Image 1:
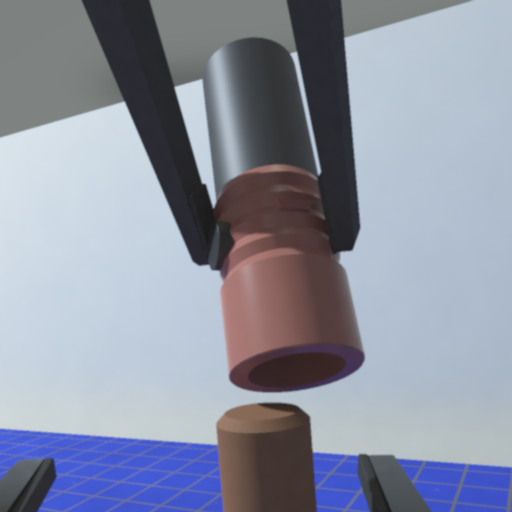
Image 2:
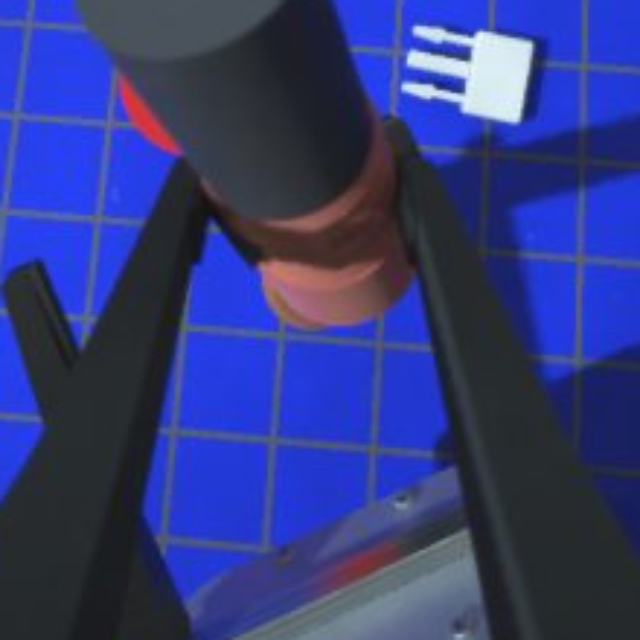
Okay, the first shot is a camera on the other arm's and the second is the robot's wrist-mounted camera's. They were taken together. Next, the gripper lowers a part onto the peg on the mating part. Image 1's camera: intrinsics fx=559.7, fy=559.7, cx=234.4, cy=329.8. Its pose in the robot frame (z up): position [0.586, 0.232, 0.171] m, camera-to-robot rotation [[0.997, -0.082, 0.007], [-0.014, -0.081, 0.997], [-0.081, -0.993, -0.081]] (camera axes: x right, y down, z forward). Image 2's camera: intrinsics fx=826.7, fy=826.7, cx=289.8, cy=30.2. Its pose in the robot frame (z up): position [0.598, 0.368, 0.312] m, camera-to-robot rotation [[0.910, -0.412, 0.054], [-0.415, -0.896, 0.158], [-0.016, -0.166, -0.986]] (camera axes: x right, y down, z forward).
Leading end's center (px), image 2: [343, 246]
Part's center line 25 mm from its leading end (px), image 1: [280, 271]
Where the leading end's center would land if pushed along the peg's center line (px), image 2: [341, 243]
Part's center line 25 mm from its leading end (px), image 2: [314, 192]
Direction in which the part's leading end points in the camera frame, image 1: [0.11, 0.91, -0.40]
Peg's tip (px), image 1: [262, 410]
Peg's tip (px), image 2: [312, 279]

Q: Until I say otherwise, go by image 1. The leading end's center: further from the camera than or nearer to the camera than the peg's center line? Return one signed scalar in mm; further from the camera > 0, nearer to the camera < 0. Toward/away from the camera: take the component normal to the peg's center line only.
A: 4.5

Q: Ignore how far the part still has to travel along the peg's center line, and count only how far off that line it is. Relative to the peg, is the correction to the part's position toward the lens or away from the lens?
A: Toward the lens
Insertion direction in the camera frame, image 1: [0.08, 0.99, 0.08]

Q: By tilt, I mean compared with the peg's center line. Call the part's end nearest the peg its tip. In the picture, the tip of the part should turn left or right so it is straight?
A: left

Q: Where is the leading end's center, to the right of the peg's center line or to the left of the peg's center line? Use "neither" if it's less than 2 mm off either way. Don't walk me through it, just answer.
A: Right

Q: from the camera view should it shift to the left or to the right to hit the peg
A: to the left

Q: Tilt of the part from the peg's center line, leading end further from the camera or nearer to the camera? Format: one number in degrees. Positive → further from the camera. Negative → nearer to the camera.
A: -28.4
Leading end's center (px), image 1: [296, 371]
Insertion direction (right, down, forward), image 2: [0.02, 0.17, 0.99]
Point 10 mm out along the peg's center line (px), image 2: [312, 286]
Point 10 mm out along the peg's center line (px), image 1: [258, 363]
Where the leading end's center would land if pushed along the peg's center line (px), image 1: [299, 403]

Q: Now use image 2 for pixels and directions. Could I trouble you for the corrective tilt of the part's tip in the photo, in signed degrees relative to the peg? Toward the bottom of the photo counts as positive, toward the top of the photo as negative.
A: -25.0°
